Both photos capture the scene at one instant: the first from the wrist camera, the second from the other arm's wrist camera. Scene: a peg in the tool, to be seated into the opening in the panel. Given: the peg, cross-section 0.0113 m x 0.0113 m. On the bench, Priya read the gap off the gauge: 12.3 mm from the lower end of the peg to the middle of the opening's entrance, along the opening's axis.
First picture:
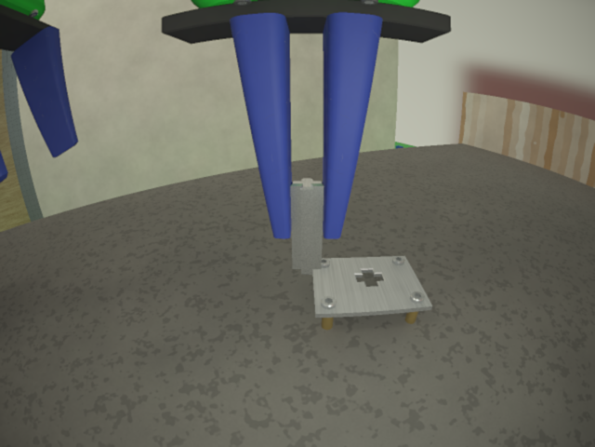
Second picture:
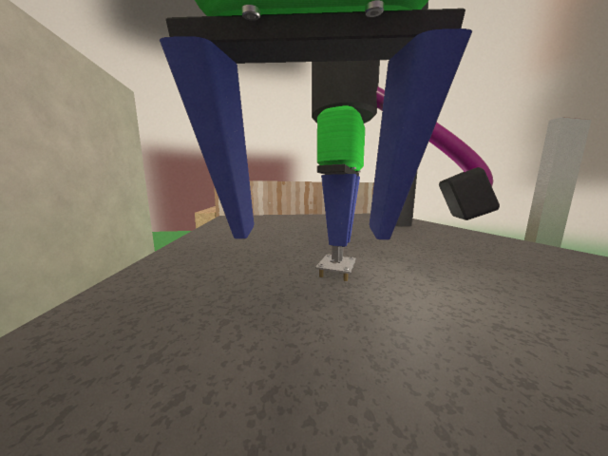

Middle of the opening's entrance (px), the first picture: x=369, y=277
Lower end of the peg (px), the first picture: x=306, y=267
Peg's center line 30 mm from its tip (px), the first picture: x=307, y=197
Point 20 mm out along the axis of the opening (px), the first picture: x=375, y=239
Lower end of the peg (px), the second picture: x=337, y=260
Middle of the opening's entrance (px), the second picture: x=334, y=261
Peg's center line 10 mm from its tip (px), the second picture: x=337, y=251
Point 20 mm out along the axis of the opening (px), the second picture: x=335, y=245
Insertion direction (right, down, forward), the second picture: [-0.01, 0.98, 0.18]
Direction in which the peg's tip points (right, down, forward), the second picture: [0.00, 0.98, 0.17]
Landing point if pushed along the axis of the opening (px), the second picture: x=336, y=271
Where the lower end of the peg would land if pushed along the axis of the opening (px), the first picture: x=306, y=291
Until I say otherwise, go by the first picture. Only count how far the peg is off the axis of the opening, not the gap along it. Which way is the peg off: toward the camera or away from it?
Toward the camera, 14 mm.
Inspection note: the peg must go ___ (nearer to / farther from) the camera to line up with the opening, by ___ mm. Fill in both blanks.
Farther from, 14 mm
